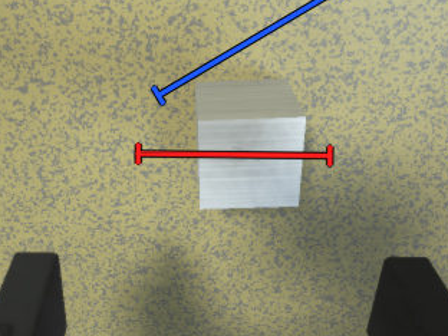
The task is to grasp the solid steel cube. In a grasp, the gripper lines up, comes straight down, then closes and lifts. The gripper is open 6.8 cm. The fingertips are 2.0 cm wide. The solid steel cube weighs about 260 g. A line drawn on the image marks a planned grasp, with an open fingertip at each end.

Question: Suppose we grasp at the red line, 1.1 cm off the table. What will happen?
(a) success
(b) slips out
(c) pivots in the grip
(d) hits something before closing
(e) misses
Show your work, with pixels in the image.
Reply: Open fingertips: [138, 153] and [329, 155]
Way in: clear.
The fingers overlap it by 2.1 cm from their tips.
Width at the pads: 3.2 cm
Once gripped, the pads press on it head-on.
Weight: about 260 g
Center of mass: [244, 141], 1.0 cm horizontally from the middle of where it's gripped
The pads can hold that.
Answer: a
